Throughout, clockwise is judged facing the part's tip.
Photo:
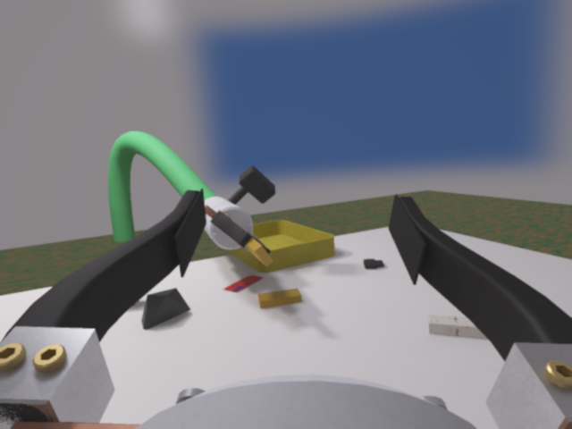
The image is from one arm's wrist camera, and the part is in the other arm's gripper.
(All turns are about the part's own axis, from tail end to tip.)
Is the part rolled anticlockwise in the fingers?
No
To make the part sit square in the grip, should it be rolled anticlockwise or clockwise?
Anticlockwise
